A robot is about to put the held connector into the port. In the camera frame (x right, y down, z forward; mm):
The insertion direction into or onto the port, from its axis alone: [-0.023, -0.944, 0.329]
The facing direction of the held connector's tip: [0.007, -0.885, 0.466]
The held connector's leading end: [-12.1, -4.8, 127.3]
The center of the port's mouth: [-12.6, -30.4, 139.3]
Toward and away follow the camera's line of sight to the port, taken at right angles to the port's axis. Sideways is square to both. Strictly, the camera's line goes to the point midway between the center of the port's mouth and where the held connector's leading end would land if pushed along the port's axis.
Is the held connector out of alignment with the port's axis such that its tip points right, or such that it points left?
Right
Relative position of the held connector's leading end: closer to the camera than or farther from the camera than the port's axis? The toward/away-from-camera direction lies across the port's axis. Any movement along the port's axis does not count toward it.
Closer
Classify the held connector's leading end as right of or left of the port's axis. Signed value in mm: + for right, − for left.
-0.5
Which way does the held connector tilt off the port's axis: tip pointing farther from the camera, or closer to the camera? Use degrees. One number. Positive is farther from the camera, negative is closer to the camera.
+8
